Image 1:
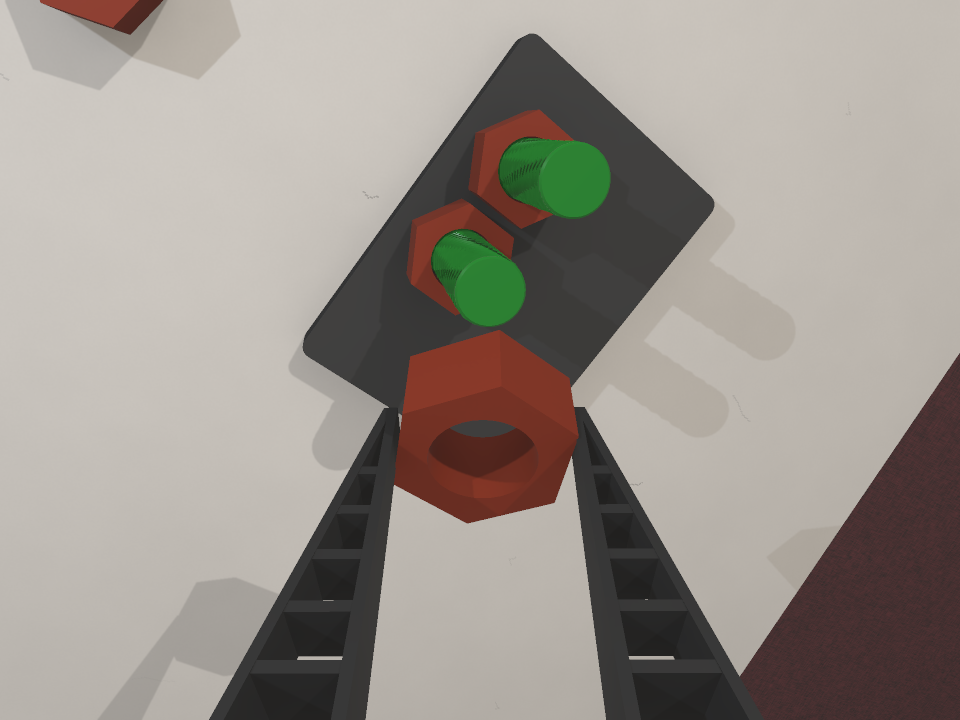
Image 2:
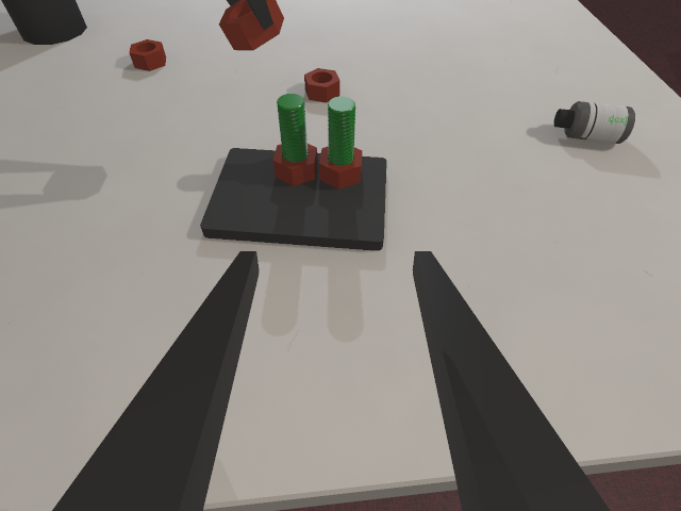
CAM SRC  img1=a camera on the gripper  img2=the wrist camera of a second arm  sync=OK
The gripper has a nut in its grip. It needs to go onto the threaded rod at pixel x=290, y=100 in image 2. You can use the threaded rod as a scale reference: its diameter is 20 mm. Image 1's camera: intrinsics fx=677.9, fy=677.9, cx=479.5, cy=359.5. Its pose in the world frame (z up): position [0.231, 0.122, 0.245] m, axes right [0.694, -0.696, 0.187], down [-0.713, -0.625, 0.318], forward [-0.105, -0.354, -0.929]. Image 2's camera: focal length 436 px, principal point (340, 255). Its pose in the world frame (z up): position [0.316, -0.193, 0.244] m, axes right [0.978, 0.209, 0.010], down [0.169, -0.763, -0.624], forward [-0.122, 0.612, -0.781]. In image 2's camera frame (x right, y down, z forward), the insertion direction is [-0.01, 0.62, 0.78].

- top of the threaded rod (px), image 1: (491, 292)
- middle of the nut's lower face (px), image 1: (482, 401)
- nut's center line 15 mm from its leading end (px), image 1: (482, 453)
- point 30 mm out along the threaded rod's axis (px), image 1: (518, 323)
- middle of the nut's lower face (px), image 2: (259, 34)
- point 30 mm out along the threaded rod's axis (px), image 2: (286, 58)
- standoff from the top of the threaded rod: 43.8 mm
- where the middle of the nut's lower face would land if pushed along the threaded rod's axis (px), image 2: (267, 98)
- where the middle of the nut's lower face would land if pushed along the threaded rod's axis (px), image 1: (451, 339)

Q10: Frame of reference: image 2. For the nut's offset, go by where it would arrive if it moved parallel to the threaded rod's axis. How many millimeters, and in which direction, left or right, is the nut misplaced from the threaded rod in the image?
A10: 15.6 mm, left

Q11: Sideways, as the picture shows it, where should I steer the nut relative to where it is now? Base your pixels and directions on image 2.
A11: Further right

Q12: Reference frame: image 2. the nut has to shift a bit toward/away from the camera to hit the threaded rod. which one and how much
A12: toward, 4.7 mm

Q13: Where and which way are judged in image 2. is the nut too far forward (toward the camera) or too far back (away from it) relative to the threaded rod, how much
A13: too far back, 4.7 mm

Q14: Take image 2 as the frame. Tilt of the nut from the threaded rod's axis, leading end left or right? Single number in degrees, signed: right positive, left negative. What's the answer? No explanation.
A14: +22

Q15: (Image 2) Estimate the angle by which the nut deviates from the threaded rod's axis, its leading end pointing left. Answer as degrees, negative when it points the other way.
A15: -22

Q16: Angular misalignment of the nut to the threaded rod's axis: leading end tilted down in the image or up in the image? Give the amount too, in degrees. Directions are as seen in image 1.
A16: up, 19 degrees

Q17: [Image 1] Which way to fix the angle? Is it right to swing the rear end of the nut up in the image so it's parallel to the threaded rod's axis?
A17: yes
